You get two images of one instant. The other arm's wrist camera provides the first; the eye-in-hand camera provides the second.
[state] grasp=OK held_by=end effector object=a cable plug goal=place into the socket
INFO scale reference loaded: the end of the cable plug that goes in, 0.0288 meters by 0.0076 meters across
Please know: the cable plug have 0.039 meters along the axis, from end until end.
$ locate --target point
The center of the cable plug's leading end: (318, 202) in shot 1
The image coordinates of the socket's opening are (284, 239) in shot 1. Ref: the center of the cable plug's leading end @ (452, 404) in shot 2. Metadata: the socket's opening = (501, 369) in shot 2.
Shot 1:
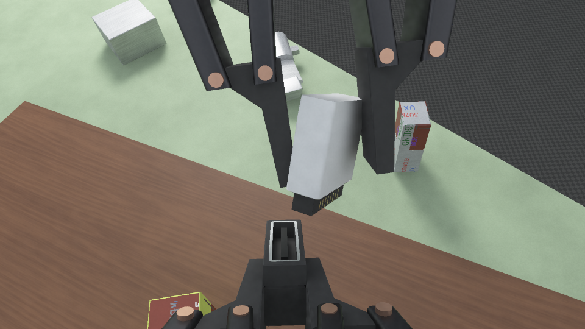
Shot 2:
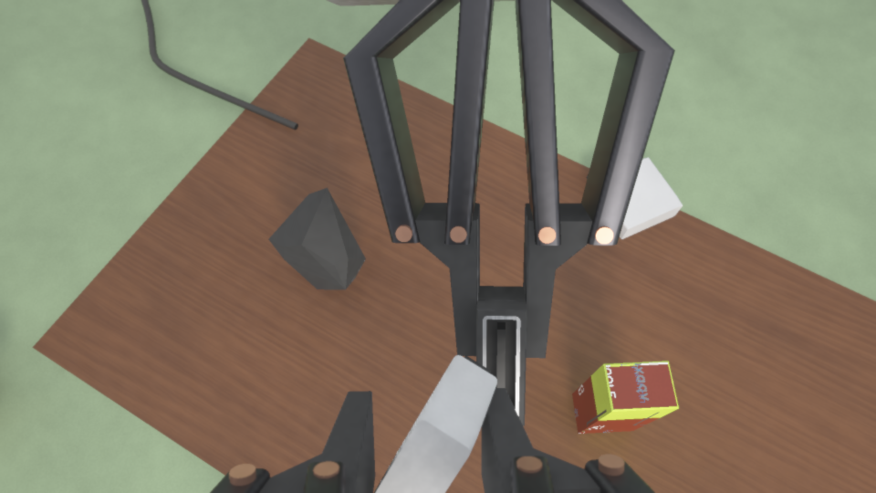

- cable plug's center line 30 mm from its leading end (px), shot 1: (332, 121)
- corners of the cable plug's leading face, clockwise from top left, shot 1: (291, 209), (324, 190), (341, 195), (311, 216)
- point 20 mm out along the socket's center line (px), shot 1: (283, 187)
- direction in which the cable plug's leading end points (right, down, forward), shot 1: [-0.15, 0.95, 0.26]
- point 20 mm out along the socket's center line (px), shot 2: (501, 403)
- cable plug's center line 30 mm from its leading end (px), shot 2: (420, 469)
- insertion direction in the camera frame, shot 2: [0.10, -0.22, 0.97]
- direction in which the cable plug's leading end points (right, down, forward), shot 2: [0.25, -0.23, 0.94]
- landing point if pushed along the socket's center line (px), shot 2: (455, 383)
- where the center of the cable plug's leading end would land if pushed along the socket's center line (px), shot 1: (318, 232)
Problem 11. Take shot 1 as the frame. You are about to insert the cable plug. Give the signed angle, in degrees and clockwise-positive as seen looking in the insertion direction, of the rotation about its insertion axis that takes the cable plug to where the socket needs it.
-29°
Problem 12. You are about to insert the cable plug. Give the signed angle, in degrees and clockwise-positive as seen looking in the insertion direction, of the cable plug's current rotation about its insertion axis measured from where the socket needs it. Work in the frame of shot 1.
+29°
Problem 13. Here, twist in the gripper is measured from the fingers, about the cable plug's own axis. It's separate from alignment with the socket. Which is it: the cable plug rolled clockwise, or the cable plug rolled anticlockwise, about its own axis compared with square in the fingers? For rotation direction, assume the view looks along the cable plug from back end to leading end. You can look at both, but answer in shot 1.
clockwise
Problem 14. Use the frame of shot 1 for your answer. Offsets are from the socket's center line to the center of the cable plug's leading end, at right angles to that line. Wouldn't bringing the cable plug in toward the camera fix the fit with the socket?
Yes
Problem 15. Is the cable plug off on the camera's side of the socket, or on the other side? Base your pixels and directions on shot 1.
the other side
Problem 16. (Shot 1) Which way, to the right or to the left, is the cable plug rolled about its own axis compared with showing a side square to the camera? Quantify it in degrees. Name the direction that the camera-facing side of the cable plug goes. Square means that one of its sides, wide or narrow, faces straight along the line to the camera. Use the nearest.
left, 20 degrees
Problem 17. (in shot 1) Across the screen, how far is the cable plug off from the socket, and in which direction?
12.5 mm to the right
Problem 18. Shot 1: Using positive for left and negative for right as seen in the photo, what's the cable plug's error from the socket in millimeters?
-12.5 mm
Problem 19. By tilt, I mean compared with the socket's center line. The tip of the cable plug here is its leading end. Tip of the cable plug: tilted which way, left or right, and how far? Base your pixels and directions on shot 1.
9° to the left
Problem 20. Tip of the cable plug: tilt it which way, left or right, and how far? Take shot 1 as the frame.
9° to the right
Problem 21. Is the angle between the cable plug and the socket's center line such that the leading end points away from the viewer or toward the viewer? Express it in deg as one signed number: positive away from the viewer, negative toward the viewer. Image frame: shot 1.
-1
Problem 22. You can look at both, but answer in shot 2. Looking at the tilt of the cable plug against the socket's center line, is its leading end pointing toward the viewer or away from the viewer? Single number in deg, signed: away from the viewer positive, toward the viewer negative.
-1
